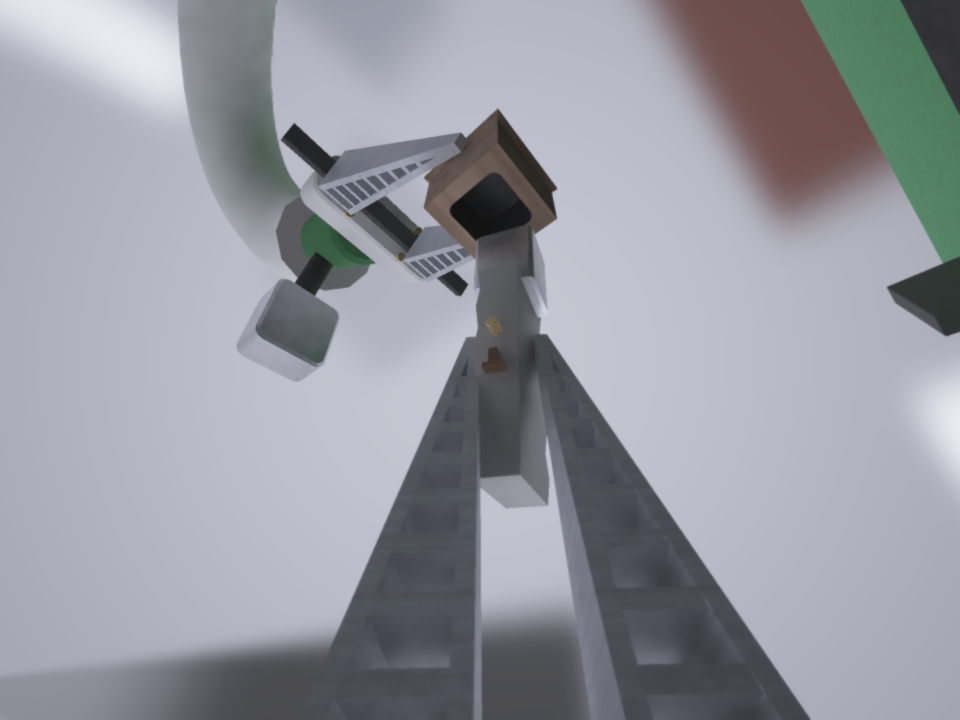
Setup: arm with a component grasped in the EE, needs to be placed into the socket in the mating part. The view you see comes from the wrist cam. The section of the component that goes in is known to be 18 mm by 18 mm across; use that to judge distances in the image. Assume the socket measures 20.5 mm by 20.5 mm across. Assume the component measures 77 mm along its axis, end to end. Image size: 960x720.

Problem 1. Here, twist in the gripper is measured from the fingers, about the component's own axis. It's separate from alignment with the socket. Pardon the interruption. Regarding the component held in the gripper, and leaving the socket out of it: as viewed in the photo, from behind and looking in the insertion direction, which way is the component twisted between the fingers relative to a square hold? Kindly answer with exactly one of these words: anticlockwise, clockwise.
anticlockwise
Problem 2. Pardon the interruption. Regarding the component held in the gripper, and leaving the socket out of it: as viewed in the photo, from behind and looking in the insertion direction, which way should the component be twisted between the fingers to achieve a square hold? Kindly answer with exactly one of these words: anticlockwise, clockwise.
clockwise
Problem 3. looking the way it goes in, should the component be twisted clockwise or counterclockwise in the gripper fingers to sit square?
clockwise
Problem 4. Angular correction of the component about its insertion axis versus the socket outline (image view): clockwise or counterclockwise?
counterclockwise
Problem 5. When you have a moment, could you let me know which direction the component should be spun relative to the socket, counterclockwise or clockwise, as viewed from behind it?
Counterclockwise
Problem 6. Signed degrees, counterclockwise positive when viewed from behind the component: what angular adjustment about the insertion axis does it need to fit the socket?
+20
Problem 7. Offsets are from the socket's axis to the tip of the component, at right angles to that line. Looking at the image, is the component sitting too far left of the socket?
No
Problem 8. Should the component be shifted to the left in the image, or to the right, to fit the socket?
It should be shifted to the left.
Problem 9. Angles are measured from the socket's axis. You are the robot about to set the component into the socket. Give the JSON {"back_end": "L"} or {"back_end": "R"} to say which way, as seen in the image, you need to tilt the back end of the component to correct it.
{"back_end": "R"}
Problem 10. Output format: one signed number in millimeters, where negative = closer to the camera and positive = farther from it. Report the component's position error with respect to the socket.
8
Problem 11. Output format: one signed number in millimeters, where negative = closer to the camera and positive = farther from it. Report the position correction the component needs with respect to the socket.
-8
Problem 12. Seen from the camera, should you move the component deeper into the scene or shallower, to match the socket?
Shallower
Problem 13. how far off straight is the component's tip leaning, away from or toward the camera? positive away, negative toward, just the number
-9°
